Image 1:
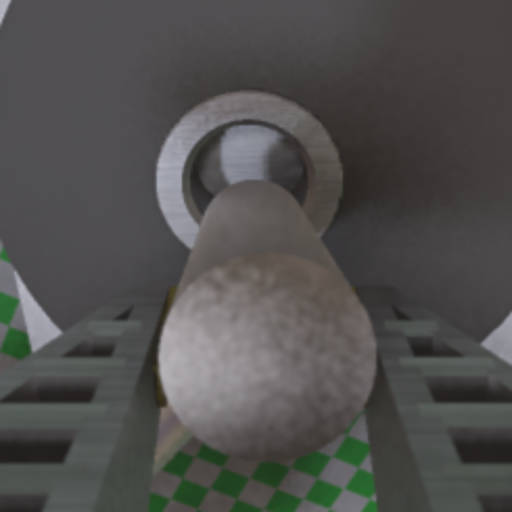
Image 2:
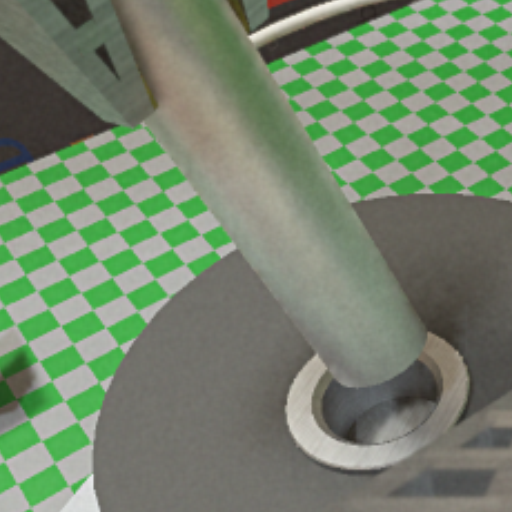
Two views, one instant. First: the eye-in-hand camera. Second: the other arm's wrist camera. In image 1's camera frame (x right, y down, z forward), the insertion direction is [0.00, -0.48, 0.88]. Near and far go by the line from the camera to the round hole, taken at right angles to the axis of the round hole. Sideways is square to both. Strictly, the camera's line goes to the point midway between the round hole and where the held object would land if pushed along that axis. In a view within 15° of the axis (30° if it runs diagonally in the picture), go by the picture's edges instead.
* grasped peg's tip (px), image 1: (254, 232)
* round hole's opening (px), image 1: (248, 185)
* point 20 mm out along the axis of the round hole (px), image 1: (247, 226)
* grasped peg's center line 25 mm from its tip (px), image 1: (256, 254)
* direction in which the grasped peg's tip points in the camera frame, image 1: [-0.02, -0.23, 0.97]
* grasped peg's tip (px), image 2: (379, 351)
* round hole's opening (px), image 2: (377, 392)
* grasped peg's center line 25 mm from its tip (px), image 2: (309, 246)
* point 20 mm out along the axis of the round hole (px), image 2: (348, 326)
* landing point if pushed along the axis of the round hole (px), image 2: (397, 393)
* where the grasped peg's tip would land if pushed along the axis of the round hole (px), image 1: (254, 204)
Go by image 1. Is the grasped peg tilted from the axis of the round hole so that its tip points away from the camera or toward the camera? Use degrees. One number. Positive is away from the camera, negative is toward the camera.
16
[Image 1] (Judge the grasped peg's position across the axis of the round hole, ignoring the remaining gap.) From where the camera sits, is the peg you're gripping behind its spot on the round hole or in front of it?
Behind
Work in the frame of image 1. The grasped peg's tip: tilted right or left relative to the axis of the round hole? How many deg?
left, 1°
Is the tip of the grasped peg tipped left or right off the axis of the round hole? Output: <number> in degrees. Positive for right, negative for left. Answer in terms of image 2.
9
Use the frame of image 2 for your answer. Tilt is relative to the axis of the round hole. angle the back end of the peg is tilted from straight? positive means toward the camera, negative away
-13°
